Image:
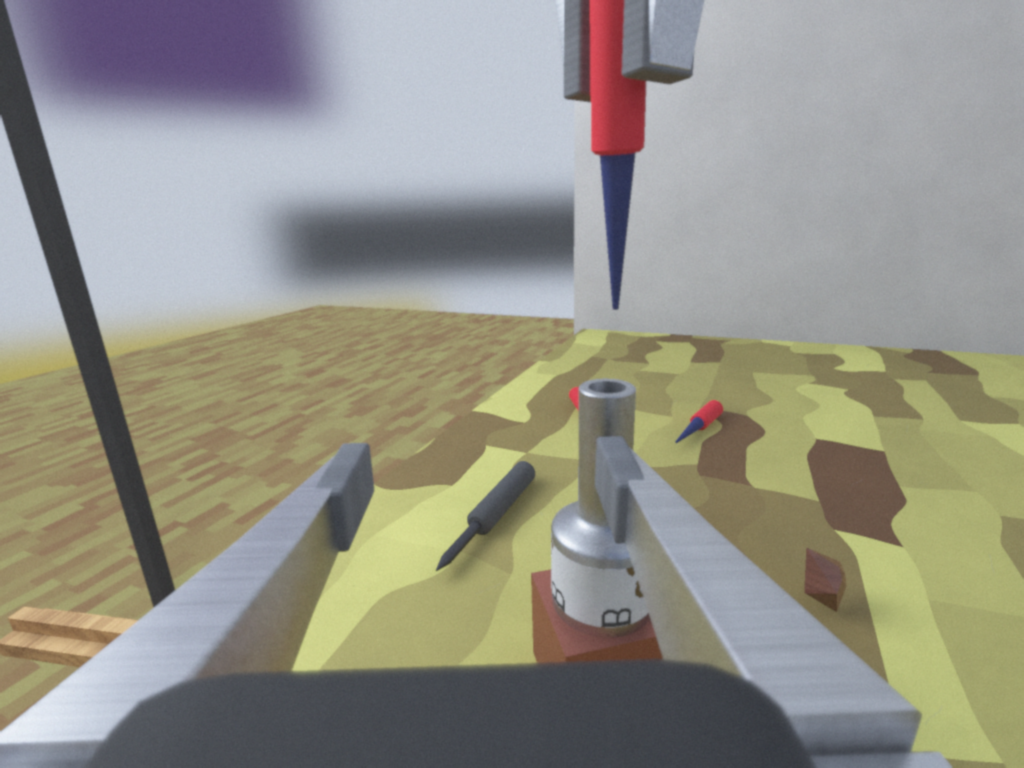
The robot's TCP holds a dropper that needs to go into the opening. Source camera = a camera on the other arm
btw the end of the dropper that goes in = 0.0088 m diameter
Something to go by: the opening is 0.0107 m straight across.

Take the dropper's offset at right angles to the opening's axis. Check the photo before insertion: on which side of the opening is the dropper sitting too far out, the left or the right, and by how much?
The right, 1.7 mm
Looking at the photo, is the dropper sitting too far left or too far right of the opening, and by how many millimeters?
Too far right, 1.7 mm
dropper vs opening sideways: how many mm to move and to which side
1.7 mm, left
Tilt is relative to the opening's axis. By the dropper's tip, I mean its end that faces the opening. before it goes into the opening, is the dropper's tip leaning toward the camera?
no
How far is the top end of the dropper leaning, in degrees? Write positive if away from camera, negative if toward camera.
-7°
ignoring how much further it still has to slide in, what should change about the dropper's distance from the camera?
make it closer
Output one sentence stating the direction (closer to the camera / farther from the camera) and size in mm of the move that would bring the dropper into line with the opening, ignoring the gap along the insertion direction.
Move it 3.8 mm closer to the camera.
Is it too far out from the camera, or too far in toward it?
Too far out from the camera, 3.8 mm.
